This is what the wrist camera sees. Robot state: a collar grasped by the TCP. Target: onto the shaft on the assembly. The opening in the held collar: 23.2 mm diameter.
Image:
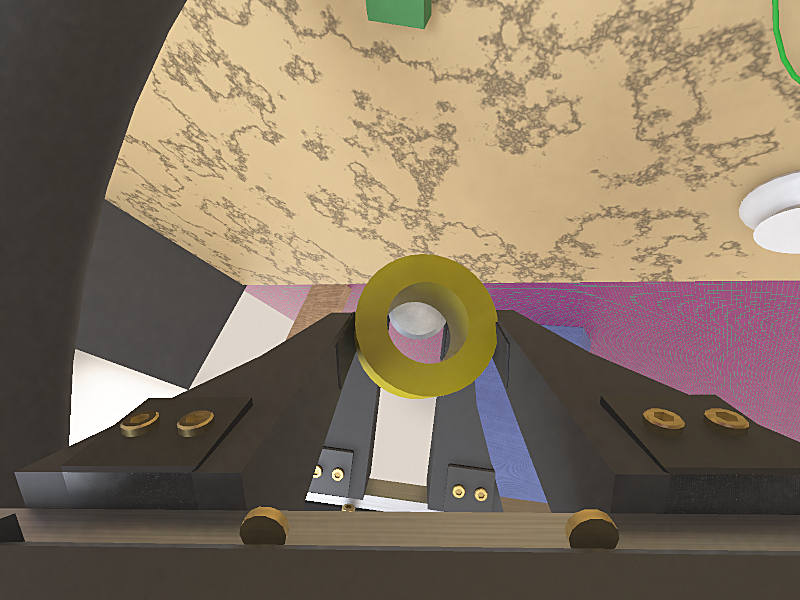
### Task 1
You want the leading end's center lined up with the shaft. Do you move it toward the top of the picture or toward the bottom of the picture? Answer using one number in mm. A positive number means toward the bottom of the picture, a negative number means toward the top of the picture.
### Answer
-7.9
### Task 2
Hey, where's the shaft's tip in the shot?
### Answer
(418, 309)
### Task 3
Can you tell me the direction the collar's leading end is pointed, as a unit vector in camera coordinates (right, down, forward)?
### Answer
[-0.13, 0.29, 0.95]
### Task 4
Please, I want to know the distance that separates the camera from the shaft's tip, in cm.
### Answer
14.2 cm
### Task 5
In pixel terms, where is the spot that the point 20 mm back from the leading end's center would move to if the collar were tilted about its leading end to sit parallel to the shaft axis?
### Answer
(415, 344)
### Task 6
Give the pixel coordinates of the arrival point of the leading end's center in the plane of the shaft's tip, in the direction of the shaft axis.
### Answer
(416, 331)
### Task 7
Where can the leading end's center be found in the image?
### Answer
(416, 335)
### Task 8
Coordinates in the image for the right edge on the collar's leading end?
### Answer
(475, 338)
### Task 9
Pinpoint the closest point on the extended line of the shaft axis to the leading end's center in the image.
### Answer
(418, 311)
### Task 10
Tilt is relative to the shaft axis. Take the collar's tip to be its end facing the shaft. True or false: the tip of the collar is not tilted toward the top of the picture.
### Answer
True
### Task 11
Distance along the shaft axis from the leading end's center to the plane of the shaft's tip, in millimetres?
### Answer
Hard to tell when looking along the axis: probably 1 to 17 mm. A side view would help.
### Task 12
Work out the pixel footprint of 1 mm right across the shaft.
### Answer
2.7
